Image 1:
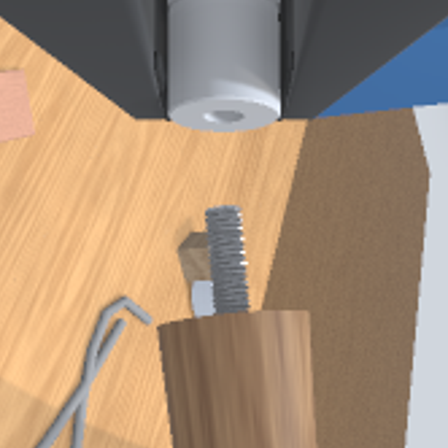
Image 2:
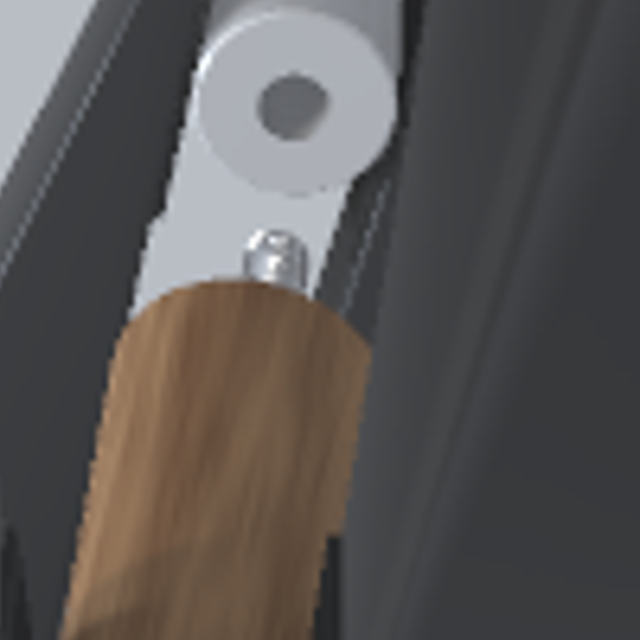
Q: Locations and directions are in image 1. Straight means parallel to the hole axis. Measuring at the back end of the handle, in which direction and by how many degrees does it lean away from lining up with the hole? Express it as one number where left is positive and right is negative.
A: -5°
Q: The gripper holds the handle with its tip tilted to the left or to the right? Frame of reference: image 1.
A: The tip is tilted to the left.
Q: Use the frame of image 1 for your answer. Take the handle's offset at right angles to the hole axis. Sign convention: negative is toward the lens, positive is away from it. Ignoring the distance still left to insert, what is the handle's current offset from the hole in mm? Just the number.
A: -3.5
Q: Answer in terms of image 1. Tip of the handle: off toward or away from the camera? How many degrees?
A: Away, 2°
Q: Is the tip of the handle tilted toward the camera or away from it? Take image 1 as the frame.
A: away
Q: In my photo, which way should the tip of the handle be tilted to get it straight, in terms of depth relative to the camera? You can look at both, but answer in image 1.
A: Toward the camera
